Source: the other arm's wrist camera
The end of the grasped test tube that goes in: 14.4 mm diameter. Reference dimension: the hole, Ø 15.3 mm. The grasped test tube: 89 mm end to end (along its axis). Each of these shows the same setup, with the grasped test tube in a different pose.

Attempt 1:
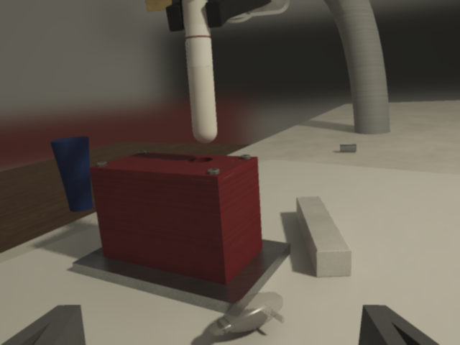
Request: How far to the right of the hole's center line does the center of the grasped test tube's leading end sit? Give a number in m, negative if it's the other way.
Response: 0.0043
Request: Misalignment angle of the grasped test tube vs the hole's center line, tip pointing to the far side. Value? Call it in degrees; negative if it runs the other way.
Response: -2
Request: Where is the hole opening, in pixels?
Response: (200, 159)

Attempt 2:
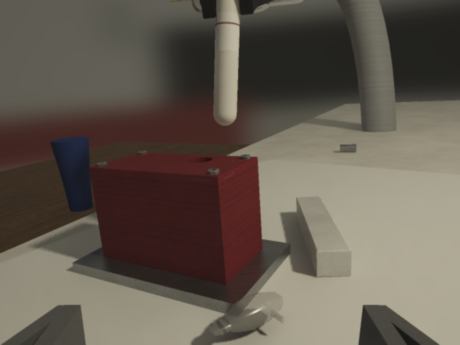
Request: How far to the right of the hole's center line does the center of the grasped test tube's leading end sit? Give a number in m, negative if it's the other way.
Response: 0.0167
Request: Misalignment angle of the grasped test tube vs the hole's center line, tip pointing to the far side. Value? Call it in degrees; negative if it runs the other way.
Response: -5
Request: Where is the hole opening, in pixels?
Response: (200, 159)

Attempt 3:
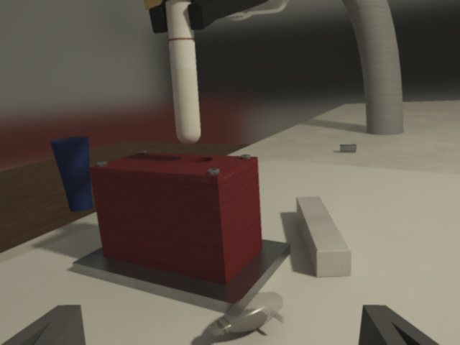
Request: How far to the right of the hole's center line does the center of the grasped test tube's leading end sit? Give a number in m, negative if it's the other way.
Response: -0.0056
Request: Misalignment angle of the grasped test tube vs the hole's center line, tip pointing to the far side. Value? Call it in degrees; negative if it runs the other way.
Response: 0
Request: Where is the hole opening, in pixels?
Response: (200, 159)

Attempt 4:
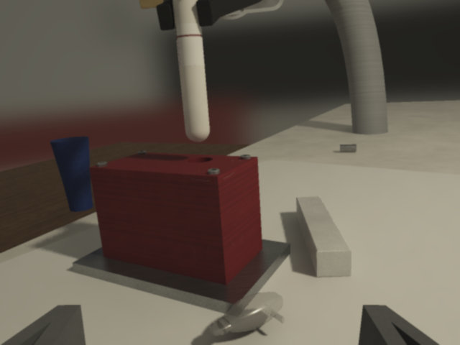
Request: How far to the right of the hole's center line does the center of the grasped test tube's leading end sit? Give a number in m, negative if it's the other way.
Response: 0.0000
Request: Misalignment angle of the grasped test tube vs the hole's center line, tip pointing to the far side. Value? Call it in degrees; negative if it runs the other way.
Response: 0
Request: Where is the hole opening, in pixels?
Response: (200, 159)

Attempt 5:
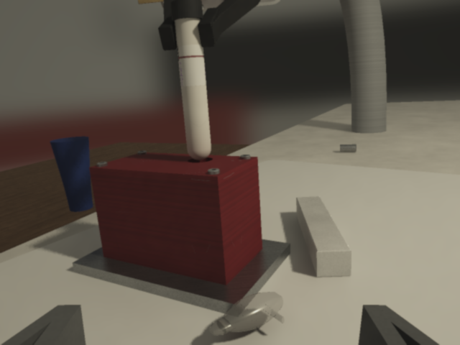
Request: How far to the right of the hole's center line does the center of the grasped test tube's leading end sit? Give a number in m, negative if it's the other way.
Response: 0.0000
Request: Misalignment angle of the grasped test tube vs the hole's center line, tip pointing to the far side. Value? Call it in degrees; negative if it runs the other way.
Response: 0
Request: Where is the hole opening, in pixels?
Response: (200, 159)

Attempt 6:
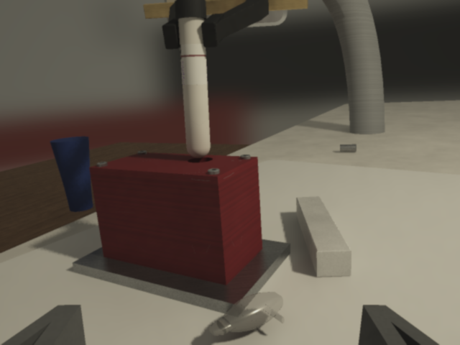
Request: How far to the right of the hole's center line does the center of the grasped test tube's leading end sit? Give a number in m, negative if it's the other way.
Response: -0.0006
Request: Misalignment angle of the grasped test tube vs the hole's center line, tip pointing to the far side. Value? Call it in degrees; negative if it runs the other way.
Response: 1
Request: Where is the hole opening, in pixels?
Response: (200, 159)

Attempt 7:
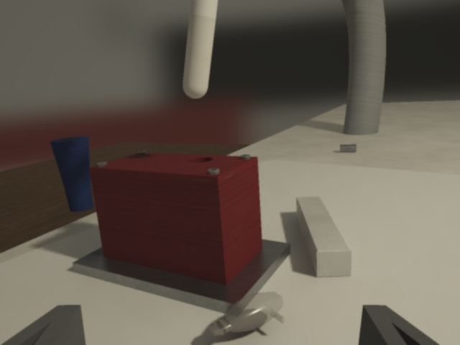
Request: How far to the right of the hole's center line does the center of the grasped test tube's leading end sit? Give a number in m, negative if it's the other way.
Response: -0.0004
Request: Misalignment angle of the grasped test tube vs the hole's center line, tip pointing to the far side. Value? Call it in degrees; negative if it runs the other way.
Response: 3
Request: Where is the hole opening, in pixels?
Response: (200, 159)

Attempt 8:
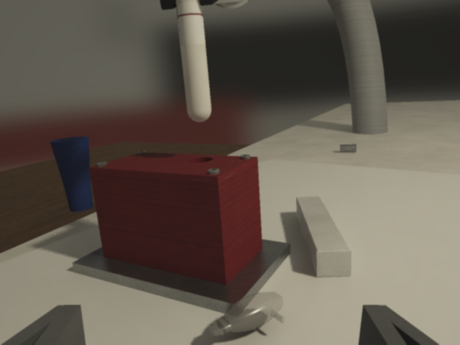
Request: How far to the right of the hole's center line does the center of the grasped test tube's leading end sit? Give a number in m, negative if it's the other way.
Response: 0.0021
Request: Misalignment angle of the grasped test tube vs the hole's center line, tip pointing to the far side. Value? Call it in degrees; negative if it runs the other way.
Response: -1
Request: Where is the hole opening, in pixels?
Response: (200, 159)
